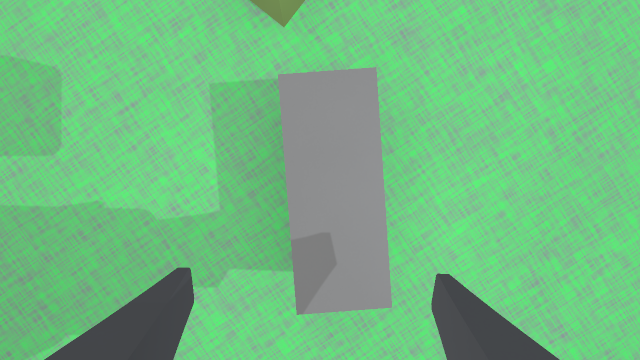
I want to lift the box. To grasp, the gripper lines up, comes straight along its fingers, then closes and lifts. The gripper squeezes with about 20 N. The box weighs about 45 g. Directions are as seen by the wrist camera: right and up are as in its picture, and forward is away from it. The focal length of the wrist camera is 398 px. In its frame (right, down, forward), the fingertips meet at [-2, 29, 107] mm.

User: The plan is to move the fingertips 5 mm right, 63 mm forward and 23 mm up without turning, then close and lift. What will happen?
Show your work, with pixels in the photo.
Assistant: Open fingertips: [251, 191] and [402, 195]
Their height above the table: 32 mm
Way in: clear.
The fingers overlap it by 28 mm from their tips.
Width at the pads: 37 mm
Once gripped, the pads press on it head-on.
Weight: about 45 g
Center of mass: [332, 187]
The pads can hold that.
Answer: It's held firmly, and lifts cleanly.
